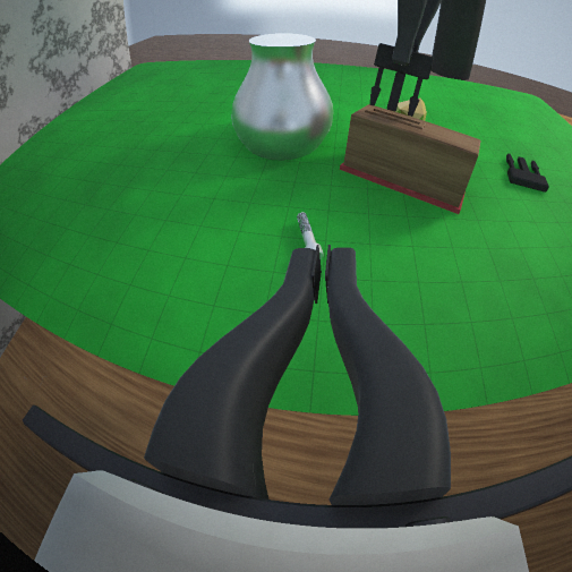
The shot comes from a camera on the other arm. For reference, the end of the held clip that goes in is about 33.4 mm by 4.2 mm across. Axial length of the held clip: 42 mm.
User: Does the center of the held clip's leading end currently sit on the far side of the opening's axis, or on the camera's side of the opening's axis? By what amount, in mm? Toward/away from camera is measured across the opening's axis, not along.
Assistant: Unclear from this view: somewhere between 7.0 mm to the camera's side and 4.0 mm to the far side. I'd look again from closer, or from another side.
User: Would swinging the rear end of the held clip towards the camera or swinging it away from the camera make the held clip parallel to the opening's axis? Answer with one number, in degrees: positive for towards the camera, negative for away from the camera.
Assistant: 10
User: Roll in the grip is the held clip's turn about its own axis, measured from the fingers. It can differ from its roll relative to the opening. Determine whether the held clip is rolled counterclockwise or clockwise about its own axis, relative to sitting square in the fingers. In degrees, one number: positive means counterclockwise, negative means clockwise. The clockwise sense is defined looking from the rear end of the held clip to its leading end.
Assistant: 15
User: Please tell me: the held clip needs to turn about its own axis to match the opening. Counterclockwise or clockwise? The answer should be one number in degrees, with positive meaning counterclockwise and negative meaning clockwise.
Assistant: -15
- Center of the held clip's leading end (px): (391, 110)
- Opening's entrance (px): (395, 116)
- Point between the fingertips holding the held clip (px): (402, 65)
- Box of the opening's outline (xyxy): [371, 108, 420, 124]
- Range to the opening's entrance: 21.0 cm
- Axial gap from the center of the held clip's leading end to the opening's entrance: 3.1 mm
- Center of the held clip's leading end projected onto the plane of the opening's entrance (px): (390, 114)
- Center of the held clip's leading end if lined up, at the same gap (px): (396, 111)
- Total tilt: 10°
